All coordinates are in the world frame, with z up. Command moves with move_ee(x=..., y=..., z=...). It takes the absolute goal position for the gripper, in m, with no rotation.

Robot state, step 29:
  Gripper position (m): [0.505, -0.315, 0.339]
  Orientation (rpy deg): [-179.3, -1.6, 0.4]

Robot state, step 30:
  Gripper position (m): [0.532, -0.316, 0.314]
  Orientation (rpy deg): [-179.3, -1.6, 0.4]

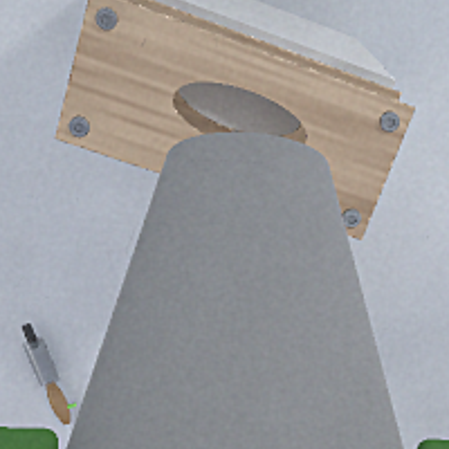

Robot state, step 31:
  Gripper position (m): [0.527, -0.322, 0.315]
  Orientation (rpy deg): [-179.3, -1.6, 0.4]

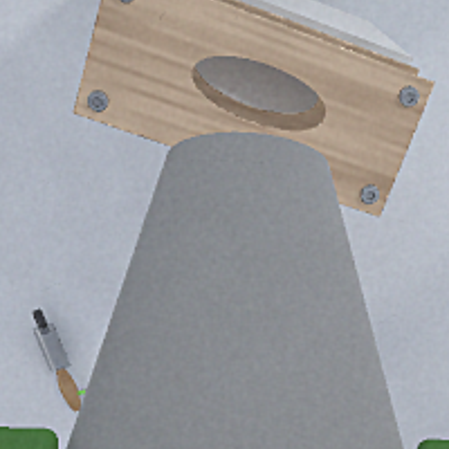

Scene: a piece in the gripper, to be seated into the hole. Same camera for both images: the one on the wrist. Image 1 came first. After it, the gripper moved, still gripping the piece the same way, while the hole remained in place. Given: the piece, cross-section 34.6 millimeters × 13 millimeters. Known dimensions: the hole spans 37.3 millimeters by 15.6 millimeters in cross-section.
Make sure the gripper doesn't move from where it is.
move_ee(x=0.527, y=-0.322, z=0.315)
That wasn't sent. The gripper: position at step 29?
[0.505, -0.315, 0.339]
